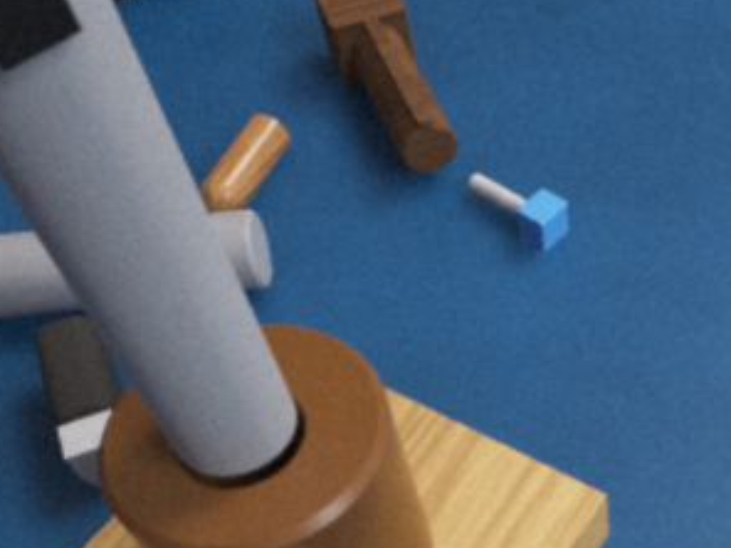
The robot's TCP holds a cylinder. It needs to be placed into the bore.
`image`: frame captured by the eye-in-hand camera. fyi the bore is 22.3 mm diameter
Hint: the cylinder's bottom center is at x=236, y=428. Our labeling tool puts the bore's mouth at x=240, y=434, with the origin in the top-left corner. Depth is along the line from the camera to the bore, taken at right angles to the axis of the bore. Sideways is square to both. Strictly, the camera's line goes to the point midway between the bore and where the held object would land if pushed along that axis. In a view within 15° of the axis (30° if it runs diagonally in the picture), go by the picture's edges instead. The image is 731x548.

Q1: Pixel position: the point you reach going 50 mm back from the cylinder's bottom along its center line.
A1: x=123, y=219

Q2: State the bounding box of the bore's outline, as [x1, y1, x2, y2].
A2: [176, 385, 302, 486]

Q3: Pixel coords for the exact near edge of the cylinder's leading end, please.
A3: x=257, y=466

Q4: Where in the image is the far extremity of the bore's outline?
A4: x=217, y=392

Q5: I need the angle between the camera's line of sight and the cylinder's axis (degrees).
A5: 40.2°

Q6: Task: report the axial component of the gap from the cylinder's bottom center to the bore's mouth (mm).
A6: 1.5 mm

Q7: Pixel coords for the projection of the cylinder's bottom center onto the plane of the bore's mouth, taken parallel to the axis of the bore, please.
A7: x=239, y=433

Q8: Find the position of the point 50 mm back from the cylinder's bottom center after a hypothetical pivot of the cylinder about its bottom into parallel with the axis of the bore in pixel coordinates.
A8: x=123, y=219

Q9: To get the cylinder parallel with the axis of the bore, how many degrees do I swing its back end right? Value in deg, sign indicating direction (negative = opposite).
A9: 0.0
